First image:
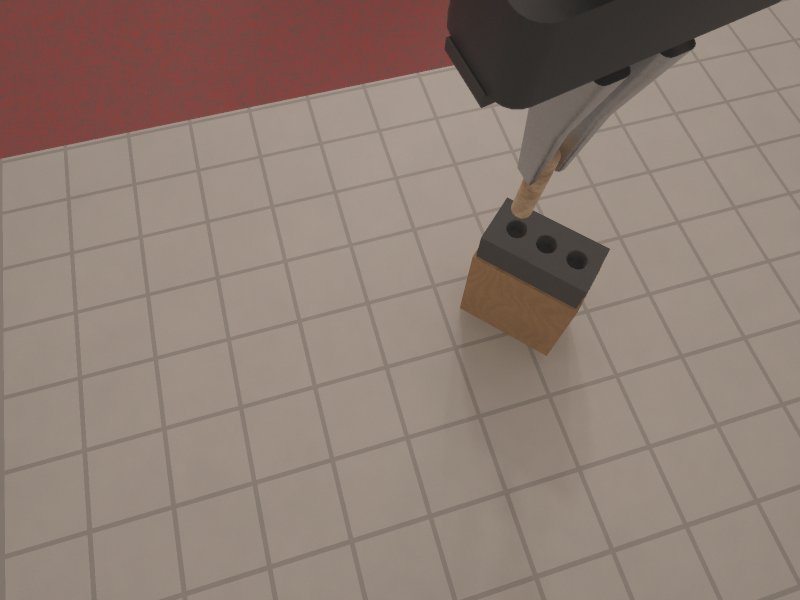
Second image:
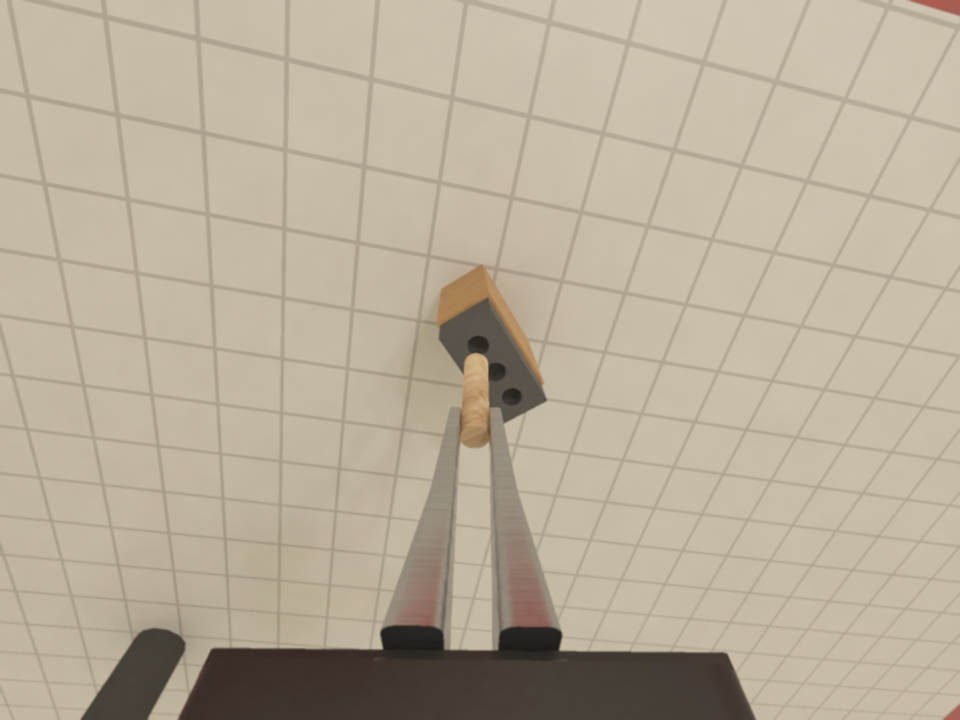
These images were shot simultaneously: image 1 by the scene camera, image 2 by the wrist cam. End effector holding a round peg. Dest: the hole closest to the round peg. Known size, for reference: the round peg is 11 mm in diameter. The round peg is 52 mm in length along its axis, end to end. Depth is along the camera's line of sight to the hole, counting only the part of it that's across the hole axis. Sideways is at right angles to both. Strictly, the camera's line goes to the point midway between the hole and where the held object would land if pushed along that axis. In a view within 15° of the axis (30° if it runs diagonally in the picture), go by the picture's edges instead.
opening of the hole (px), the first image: (516, 229)
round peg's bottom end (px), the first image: (521, 208)
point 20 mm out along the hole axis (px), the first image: (524, 208)
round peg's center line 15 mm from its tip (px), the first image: (528, 194)
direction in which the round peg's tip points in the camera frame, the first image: [-0.03, 0.31, 0.95]
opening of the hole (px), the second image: (478, 346)
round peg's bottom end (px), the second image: (476, 363)
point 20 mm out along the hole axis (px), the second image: (479, 362)
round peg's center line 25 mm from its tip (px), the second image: (475, 395)
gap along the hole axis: 21.1 mm
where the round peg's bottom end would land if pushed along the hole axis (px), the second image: (474, 346)
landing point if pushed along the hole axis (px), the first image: (514, 230)
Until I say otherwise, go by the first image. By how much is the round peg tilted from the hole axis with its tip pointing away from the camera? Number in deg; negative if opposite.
6
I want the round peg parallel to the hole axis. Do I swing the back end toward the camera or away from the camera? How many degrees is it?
6 degrees away
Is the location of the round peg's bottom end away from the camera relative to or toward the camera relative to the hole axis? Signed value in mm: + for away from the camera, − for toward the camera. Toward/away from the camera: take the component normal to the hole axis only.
-1.4
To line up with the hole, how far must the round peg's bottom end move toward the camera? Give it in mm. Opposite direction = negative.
-1.4
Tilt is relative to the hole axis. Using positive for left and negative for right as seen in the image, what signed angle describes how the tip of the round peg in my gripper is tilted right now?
3°
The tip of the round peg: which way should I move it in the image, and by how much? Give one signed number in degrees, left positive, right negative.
-3°
